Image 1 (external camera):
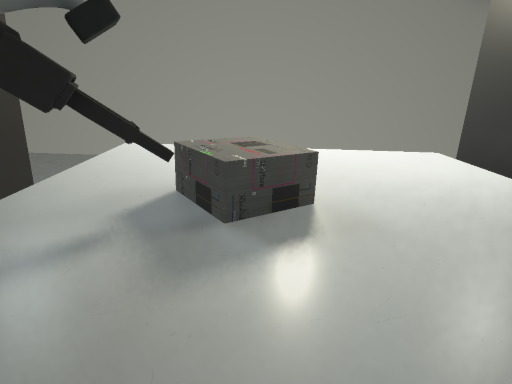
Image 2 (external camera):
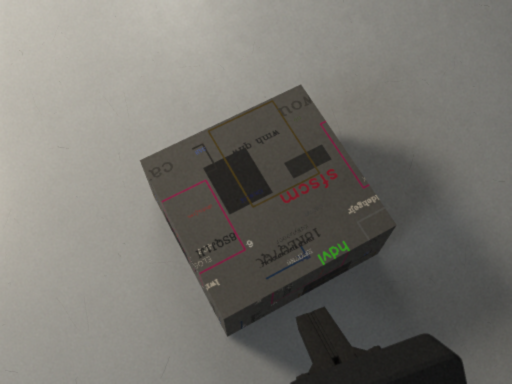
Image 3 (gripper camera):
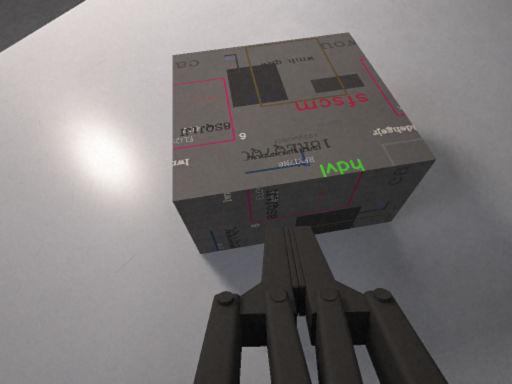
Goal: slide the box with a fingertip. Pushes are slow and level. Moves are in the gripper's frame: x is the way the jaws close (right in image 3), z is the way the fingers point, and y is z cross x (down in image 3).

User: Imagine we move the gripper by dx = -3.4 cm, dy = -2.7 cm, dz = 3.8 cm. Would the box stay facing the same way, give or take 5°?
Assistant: No.

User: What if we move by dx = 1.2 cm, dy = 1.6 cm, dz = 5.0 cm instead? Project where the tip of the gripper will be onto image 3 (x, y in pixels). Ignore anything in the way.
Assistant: (299, 220)

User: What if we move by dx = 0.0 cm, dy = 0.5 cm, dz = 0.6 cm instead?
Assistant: (286, 241)

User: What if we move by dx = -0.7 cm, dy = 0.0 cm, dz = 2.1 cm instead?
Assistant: (270, 219)

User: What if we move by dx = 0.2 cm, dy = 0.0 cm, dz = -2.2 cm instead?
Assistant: (298, 268)

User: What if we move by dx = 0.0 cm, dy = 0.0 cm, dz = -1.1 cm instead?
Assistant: (290, 252)

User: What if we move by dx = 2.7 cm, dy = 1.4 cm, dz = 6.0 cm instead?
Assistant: (321, 210)
